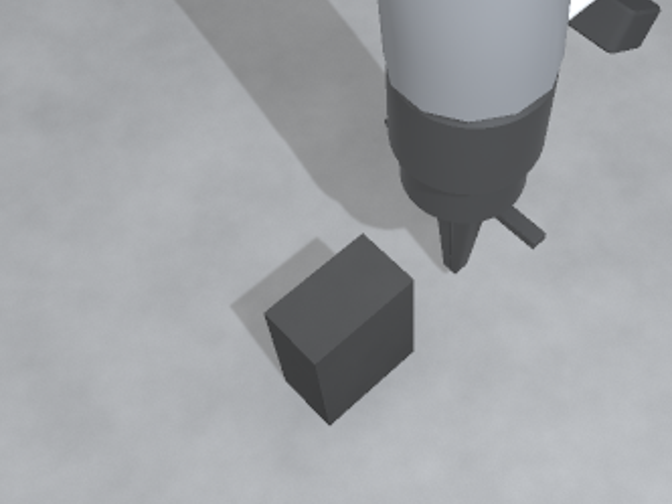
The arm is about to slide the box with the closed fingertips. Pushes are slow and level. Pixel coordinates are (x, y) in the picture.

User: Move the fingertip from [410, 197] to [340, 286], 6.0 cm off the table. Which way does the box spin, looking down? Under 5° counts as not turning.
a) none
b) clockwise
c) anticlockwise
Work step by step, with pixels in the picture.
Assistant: In the picture, it goes mostly down.
The center of mass is at [345, 333]. Projected to the push's height, it's at [342, 317].
The push's line passes left of the center of mass.
Pushing down, left of the center of mass, turns it counterclockwise.
Answer: c
